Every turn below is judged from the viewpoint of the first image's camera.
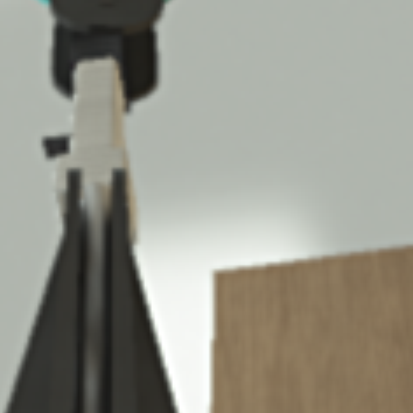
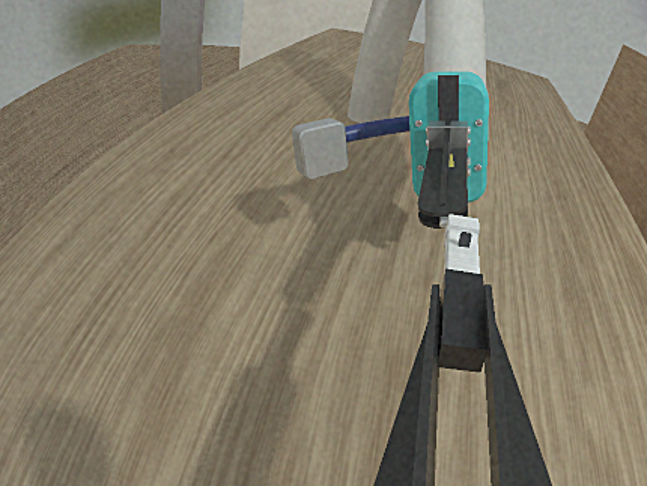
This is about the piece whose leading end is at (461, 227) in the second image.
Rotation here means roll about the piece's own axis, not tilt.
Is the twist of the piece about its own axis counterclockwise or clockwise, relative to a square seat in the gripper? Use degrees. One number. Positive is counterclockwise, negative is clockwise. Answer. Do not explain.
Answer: +11
